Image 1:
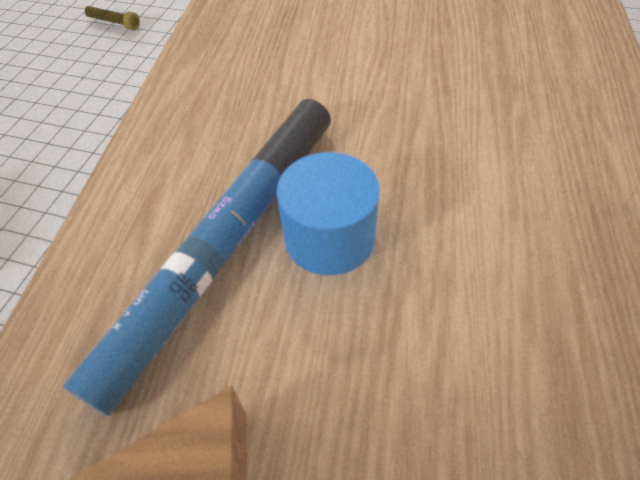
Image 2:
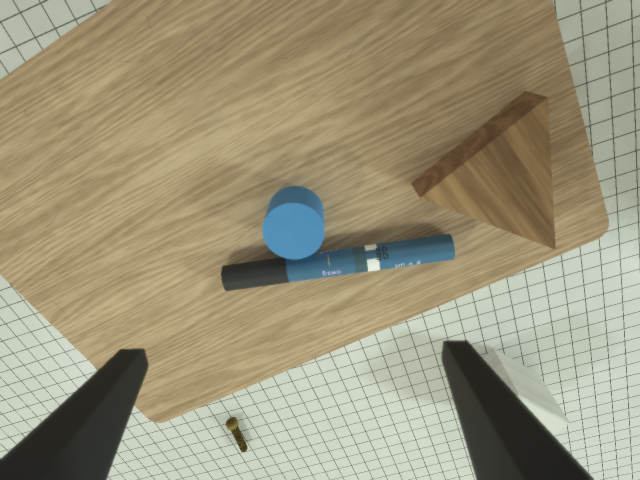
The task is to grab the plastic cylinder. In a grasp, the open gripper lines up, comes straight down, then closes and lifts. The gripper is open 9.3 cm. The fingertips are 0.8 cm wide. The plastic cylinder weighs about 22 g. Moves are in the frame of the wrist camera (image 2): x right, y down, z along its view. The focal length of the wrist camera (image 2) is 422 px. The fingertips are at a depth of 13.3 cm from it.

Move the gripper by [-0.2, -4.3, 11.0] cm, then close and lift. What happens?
It's held firmly, and lifts cleanly.

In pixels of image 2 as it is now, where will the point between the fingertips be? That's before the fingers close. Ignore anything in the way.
[301, 225]

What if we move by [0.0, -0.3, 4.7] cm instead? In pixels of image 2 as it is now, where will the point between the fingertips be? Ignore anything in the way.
[300, 316]

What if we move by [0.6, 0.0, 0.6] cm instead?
[314, 347]
